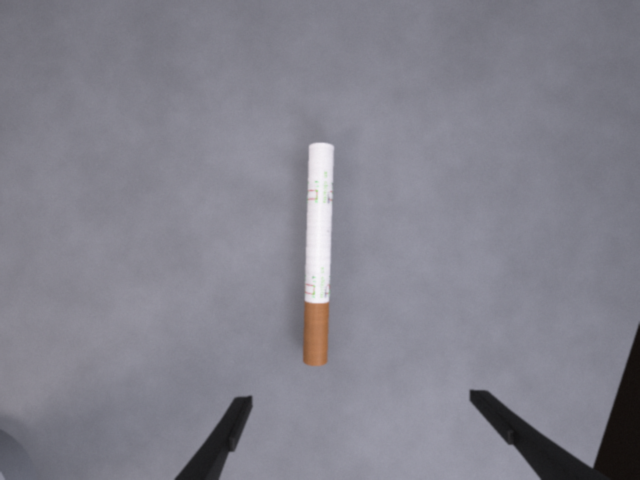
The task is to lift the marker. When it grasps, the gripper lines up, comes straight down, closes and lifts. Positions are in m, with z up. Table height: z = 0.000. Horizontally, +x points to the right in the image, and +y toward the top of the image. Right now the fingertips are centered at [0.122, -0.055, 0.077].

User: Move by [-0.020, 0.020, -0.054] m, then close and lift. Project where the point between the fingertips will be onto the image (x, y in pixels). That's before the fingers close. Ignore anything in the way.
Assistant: [316, 316]

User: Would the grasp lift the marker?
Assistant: No.
